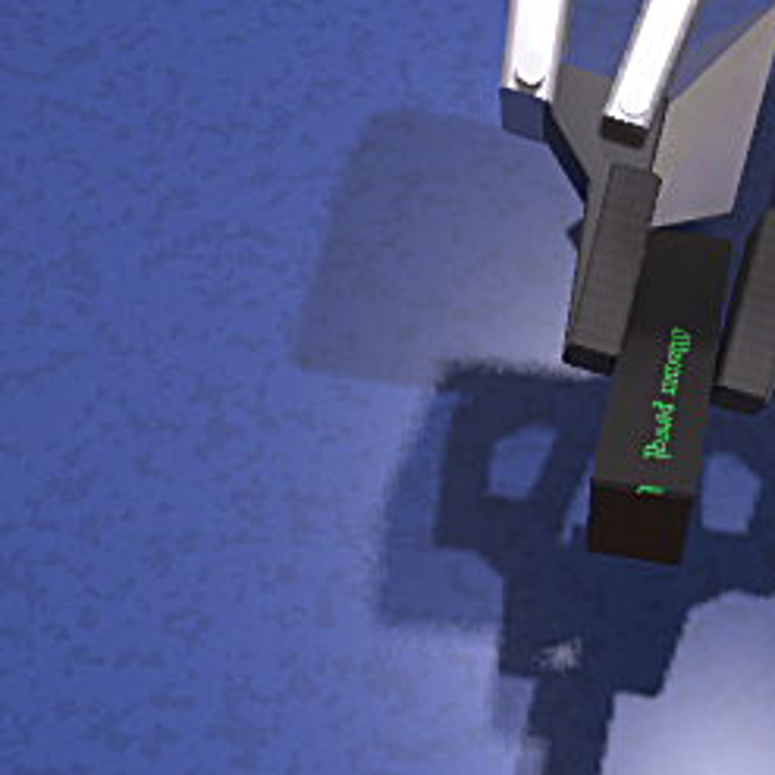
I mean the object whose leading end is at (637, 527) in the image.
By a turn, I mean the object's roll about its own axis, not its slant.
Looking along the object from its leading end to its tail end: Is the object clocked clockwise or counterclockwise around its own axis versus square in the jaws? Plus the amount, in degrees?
8 deg counterclockwise

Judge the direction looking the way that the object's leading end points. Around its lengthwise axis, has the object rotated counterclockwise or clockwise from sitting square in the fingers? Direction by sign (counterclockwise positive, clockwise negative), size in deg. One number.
-8

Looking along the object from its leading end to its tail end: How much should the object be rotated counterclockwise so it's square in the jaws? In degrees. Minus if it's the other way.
-8

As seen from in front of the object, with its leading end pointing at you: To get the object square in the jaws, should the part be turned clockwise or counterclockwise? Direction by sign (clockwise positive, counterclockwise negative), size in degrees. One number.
8
